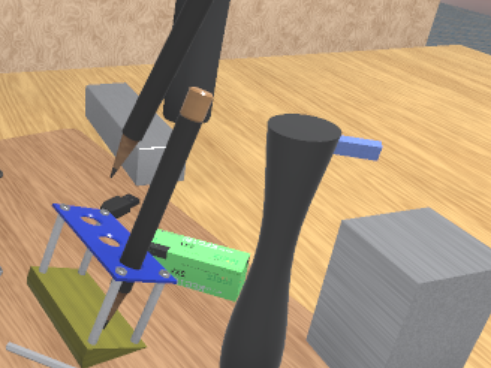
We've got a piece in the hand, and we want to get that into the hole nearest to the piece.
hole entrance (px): (91, 219)
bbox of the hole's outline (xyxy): [81, 214, 101, 224]
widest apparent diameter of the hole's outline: 21 px
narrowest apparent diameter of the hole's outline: 7 px
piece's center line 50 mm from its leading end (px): (150, 98)
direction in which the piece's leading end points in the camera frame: [-0.41, 0.75, 0.52]
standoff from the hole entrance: 29 mm
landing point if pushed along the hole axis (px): (93, 222)
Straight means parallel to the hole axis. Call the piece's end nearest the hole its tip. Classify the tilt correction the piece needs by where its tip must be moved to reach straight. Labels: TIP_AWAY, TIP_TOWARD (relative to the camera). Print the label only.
TIP_TOWARD
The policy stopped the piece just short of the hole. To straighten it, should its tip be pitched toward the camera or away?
Its tip should be pitched toward the camera.
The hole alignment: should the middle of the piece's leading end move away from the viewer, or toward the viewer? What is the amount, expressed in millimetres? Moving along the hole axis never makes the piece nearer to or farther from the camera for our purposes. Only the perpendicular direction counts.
Unclear from this view: somewhere between 6 mm toward and 5 mm away. I'd look again from closer, or from another side.
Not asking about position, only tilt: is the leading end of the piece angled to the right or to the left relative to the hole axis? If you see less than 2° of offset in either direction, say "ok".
left
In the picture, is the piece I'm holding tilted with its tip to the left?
Yes
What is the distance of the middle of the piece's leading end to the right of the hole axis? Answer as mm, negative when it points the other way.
2
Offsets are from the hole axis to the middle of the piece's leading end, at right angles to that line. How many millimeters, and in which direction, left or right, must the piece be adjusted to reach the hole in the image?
2 mm, left
